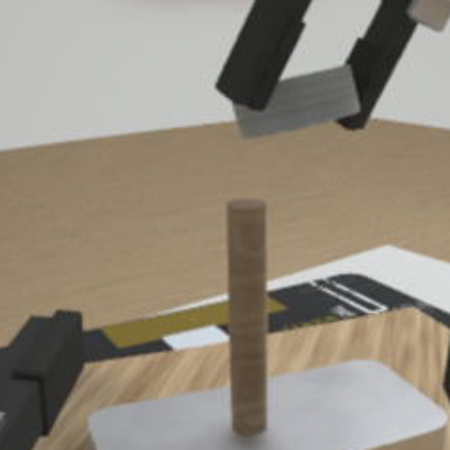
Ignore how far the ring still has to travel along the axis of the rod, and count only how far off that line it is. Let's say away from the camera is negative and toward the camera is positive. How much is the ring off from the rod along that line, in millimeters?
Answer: -20.8 mm
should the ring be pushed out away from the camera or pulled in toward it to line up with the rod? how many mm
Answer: pulled in toward the camera, 20.8 mm
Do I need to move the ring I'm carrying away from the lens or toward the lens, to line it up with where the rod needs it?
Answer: I need to move it toward the lens.
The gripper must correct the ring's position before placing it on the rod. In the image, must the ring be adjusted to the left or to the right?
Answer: To the left
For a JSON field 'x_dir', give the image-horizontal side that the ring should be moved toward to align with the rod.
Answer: left
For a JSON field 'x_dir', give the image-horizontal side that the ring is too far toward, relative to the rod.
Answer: right
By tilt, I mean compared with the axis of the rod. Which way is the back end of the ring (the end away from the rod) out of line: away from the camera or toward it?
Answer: Away from the camera
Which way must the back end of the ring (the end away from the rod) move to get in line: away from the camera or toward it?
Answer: Toward it
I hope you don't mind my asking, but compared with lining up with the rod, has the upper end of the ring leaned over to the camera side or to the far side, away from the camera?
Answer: Far side
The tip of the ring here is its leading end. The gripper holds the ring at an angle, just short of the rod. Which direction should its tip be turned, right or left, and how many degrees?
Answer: Left, 13 degrees
